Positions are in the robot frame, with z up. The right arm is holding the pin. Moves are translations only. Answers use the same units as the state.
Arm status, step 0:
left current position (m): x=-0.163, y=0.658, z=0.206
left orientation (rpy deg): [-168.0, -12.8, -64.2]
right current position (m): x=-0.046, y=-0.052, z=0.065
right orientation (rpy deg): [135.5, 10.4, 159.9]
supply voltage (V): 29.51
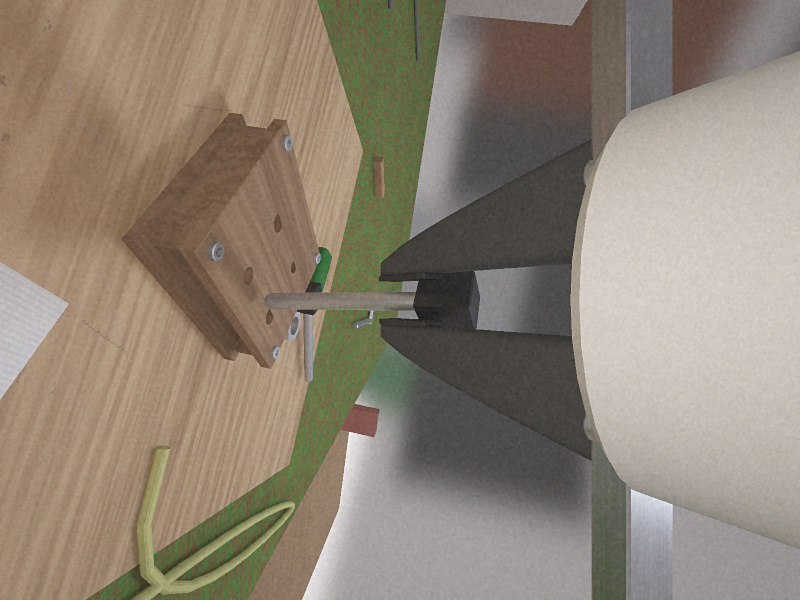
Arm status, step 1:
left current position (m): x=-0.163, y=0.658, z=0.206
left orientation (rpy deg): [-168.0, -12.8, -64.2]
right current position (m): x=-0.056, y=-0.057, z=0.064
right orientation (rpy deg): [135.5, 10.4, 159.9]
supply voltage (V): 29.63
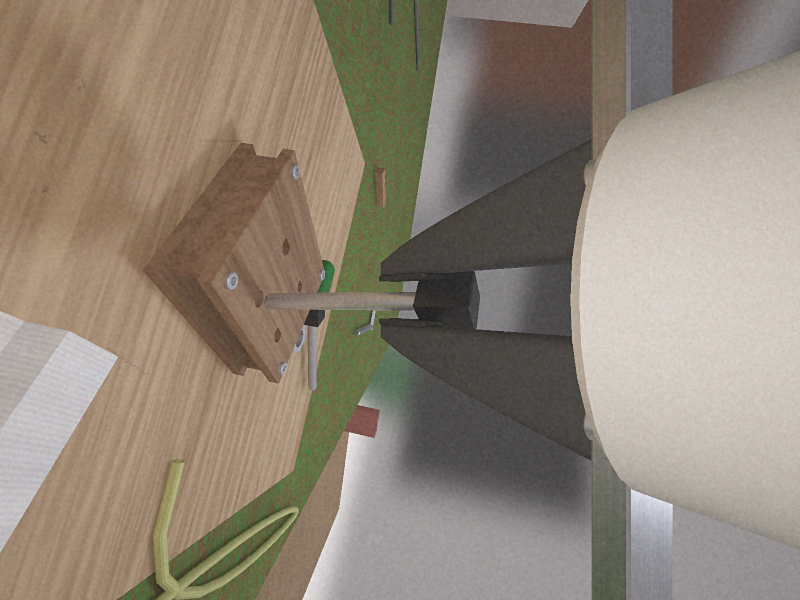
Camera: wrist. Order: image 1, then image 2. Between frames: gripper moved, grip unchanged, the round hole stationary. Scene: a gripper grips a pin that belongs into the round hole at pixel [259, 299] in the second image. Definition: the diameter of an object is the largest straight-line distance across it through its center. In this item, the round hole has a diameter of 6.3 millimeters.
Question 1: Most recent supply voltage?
29.63 V
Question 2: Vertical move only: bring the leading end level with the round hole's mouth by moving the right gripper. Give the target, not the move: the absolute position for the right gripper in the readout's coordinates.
x=-0.056, y=-0.057, z=0.061
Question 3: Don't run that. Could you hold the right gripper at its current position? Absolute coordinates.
x=-0.056, y=-0.057, z=0.064
